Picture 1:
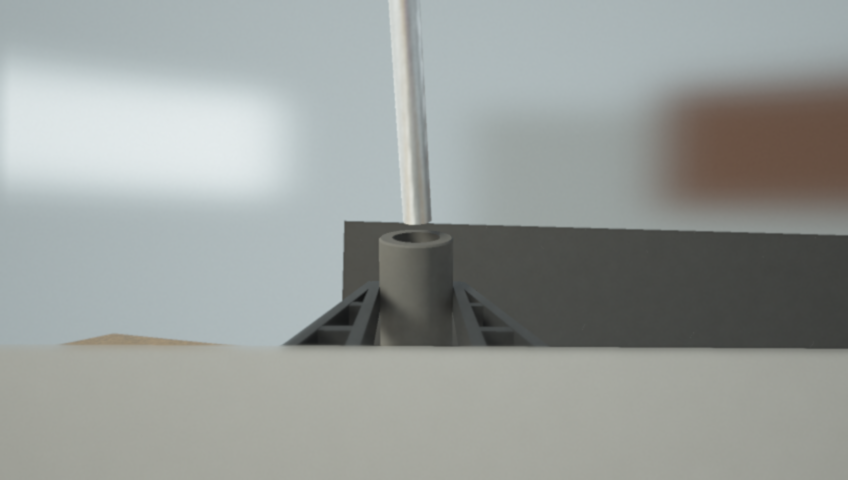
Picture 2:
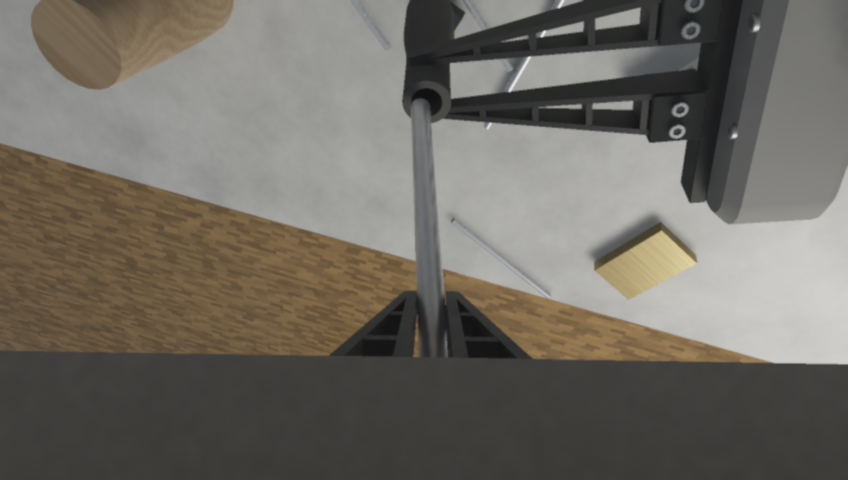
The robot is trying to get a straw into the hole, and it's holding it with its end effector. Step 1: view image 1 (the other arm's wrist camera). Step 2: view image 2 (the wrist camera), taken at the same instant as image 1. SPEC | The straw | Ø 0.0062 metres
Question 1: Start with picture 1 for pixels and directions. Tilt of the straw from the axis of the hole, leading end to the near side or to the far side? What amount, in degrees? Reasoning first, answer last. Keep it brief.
If it were straight, the straw would be seen about 79° from end-on
It's seen about 76° from end-on
Its rear end leans 79 - 76 = 3° to the near side, so its leading end points to the far side
So: Far side, 3°
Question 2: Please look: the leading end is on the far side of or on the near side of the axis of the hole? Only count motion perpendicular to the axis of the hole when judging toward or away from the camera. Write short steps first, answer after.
Picture 1: leading end at (417, 220), hole at (416, 237)
Picture 2: leading end at (420, 107), hole at (426, 102)
Let g be the gap along the axis, d the offset away from picture 1's camera, and s the offset to the right in picture 1
s ≈ 0.3 mm
In picture 1 it looks 3.5 mm out along the axis: 0.97 g + 0.22 d = 3.5
In picture 2 it looks -2.0 mm across the axis (right is positive): -0.98 d - 0.18 s = -2.0
Solving: g = 3.2 mm, d = 2.0 mm
So: Far side
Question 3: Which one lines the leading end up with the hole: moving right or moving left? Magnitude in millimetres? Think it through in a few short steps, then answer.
Leading end at (417, 220), hole at (416, 237)
Gap along the axis ≈ 3.2 mm
Pushed straight in, it lands at (417, 235)
Its miss has a component of 1.5 px right
Scale that way ≈ 4.65 px/mm
Offset = 1.5 / 4.65 = 0.3 mm
So: Left, 0.3 mm
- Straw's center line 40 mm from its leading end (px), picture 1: (405, 25)
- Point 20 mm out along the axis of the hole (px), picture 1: (415, 142)
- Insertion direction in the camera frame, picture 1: [0.00, 0.98, 0.22]
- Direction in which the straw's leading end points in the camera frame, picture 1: [0.05, 0.96, 0.27]
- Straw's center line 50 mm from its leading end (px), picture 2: (425, 207)
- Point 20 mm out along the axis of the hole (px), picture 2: (425, 134)
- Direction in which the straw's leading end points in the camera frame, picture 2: [-0.04, -0.68, 0.73]
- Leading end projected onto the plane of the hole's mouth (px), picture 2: (420, 102)
